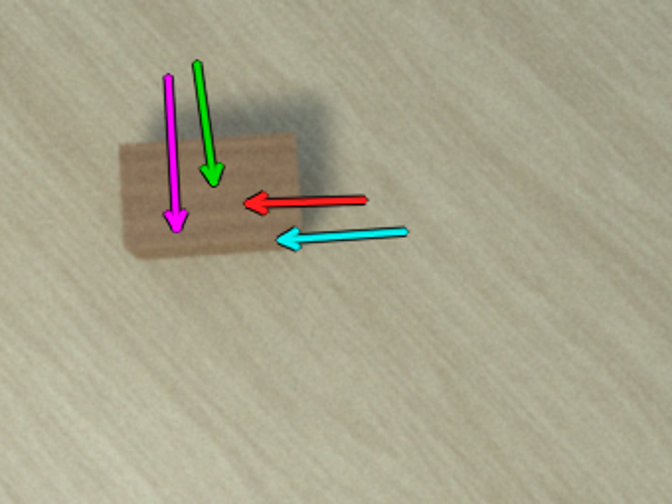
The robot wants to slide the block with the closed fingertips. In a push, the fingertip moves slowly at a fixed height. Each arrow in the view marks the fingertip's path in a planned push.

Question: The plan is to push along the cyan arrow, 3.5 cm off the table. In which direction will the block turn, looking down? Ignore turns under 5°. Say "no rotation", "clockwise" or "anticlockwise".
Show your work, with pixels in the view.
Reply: The push goes from (404, 231) to (280, 240).
In the view, it goes mostly left.
The center of mass is at (213, 199). Projected to the push's height, it's at (211, 194).
The push's line passes below the center of mass.
Pushing left, below the center of mass, turns it clockwise.
Answer: clockwise
